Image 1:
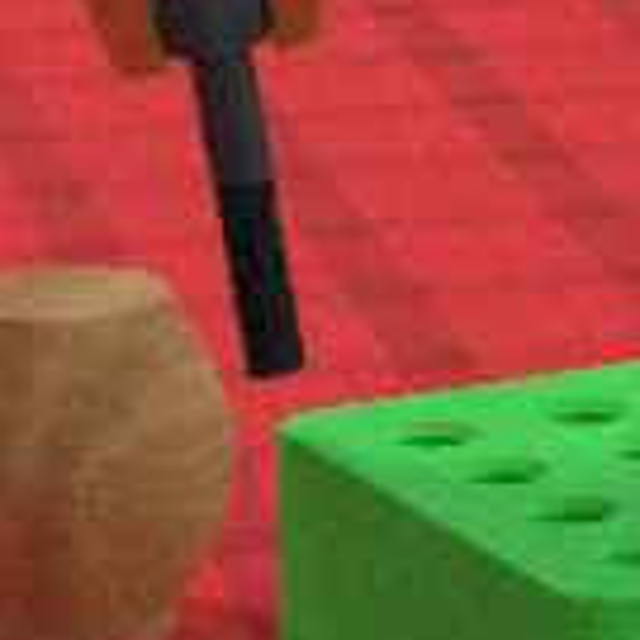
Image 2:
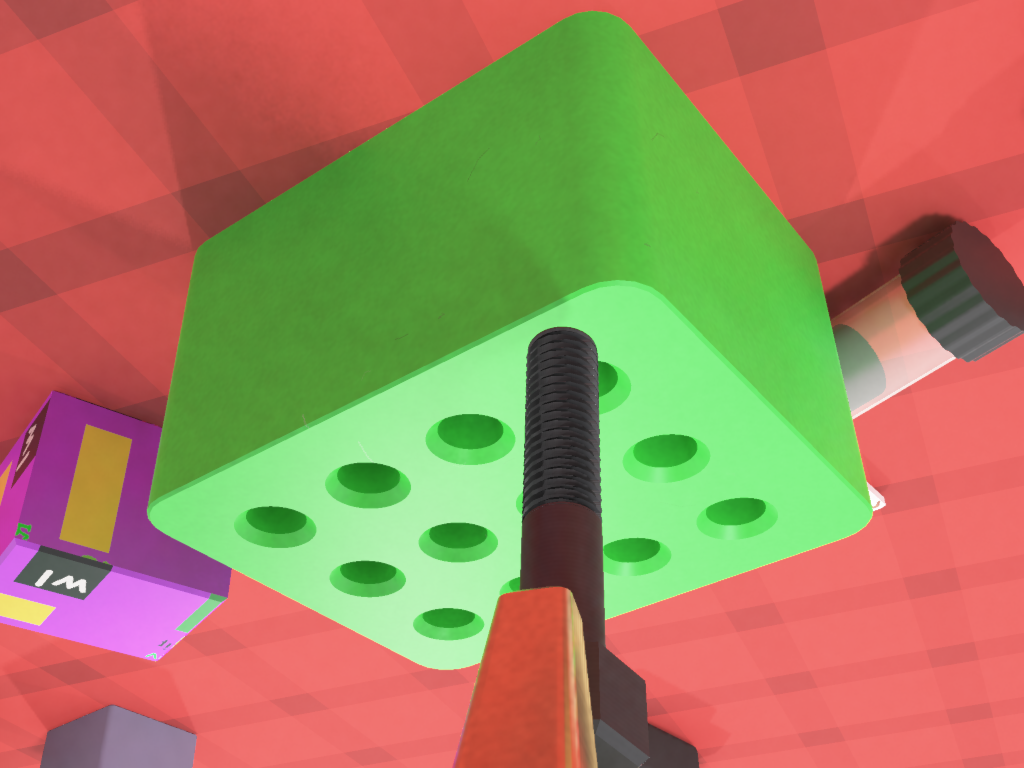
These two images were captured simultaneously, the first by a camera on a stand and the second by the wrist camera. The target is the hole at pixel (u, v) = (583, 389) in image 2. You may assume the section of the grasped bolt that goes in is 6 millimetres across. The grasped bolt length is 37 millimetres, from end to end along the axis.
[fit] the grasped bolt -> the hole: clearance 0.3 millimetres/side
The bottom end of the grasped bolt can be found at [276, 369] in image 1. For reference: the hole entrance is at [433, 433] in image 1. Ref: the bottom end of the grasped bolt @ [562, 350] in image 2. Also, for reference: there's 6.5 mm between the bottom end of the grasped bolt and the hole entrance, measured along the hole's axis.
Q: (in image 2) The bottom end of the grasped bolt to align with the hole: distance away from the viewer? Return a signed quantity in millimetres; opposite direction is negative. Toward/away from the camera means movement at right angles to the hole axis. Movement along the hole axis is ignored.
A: 14.0
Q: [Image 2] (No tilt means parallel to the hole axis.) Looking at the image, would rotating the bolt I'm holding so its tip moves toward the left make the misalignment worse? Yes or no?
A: No
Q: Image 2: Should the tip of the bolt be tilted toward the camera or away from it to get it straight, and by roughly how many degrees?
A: Toward the camera, 8.0°
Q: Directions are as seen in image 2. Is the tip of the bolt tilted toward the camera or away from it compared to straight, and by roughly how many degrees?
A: Away from the camera, 8.0°
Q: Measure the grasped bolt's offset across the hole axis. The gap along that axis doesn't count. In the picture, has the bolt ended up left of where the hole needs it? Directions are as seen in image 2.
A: Yes
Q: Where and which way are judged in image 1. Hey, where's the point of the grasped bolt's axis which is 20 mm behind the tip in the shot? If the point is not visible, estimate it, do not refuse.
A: [239, 162]
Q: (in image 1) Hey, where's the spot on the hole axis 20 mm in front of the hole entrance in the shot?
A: [429, 223]
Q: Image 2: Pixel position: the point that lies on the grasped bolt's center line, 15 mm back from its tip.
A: [562, 490]
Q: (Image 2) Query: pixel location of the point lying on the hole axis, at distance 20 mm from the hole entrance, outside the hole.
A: [596, 577]
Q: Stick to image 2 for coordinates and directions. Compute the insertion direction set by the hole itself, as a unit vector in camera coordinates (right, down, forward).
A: [-0.02, -0.80, 0.61]
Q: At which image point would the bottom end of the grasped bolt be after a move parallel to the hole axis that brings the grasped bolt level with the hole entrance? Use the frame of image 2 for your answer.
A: [559, 292]
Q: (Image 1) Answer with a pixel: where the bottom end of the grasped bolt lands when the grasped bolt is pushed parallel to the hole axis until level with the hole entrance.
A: [278, 436]
